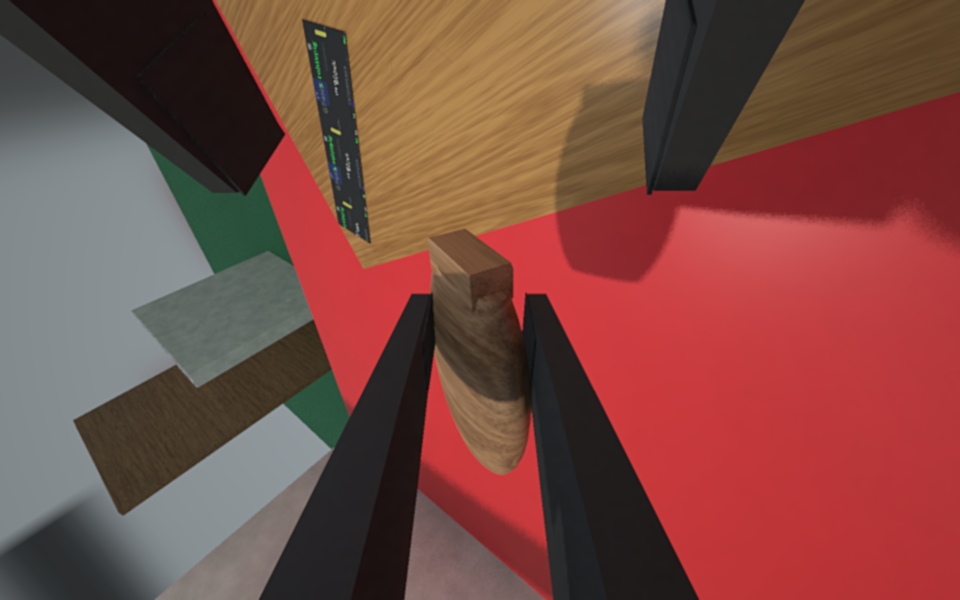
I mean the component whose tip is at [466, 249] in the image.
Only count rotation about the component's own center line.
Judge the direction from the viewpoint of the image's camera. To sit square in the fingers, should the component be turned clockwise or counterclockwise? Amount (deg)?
28 degrees clockwise
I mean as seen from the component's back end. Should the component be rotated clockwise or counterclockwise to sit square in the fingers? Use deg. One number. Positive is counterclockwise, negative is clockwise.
+28
